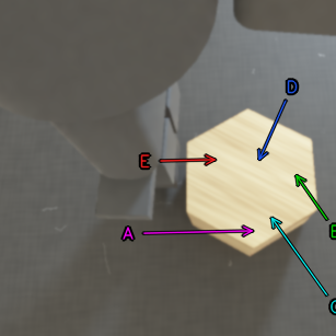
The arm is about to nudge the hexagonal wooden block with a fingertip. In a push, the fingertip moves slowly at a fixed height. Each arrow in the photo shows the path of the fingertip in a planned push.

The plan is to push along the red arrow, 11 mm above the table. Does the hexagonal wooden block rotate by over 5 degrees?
Yes.
